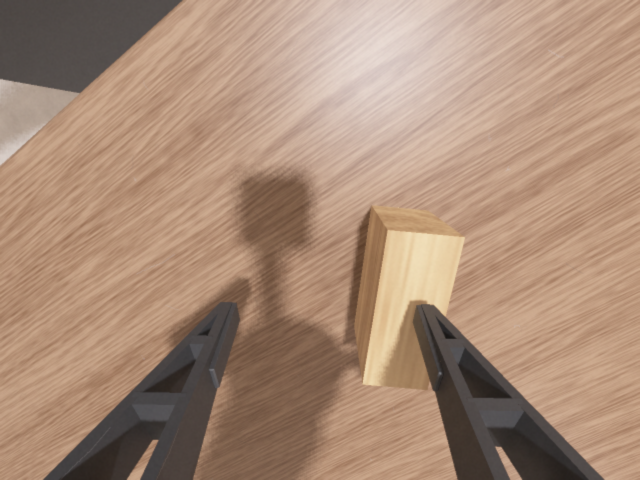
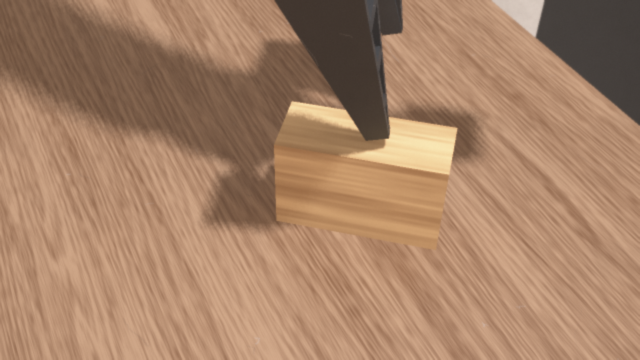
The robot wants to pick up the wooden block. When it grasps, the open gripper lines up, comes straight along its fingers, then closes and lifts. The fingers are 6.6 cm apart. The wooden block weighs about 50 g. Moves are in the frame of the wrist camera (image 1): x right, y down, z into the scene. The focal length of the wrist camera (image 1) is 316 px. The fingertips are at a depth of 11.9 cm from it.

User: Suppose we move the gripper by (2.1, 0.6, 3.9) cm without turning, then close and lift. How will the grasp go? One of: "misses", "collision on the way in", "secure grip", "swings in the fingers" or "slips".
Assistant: secure grip
